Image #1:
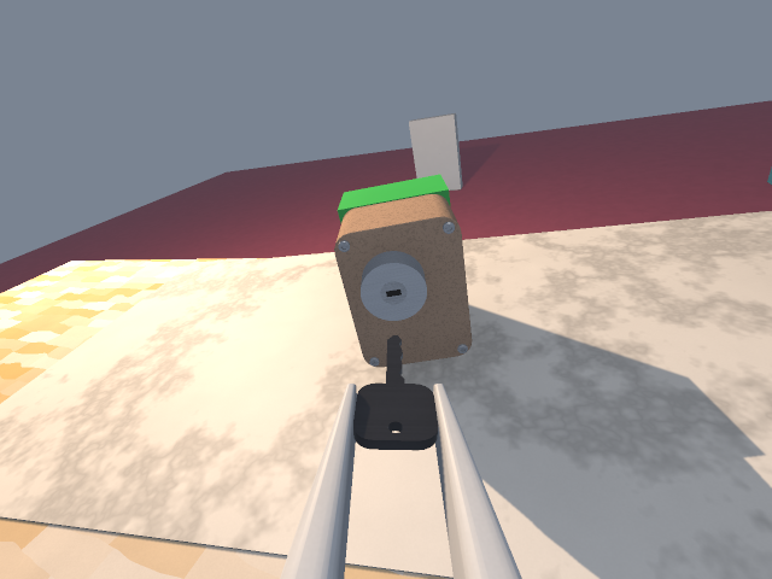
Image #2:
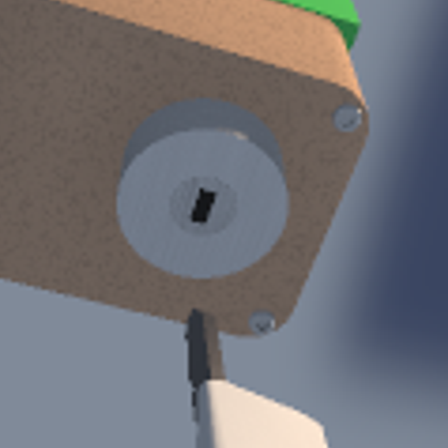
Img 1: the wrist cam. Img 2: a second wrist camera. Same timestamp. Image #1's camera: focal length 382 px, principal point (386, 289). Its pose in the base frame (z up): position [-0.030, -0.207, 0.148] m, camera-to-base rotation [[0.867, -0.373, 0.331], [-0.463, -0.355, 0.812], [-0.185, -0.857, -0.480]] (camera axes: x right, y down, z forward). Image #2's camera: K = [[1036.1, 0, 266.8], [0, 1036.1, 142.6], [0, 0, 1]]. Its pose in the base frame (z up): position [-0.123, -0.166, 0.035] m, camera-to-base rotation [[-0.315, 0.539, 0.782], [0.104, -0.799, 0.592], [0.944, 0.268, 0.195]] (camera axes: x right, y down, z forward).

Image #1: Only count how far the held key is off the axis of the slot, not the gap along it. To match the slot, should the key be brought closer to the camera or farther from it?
Closer
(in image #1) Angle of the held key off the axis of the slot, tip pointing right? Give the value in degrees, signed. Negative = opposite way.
1
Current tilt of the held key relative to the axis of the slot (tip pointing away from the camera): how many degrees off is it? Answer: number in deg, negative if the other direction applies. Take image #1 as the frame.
5
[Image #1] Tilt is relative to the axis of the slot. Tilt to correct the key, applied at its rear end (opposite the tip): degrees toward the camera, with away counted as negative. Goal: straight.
-5°
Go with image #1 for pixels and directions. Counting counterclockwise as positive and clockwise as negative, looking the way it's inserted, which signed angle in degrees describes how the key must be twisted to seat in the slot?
11°
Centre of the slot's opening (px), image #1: (393, 293)
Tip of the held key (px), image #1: (395, 338)
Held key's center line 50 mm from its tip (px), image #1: (395, 439)
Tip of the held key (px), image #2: (197, 315)
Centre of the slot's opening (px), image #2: (203, 206)
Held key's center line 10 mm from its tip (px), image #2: (203, 359)
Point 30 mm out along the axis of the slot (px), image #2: (203, 307)
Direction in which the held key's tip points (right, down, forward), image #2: [-0.14, -0.47, 0.87]
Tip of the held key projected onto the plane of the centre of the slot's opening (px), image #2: (197, 204)
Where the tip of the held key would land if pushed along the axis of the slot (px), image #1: (393, 295)
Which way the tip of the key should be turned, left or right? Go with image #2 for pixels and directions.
It should be turned to the right.
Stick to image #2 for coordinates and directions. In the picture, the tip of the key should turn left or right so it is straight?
right
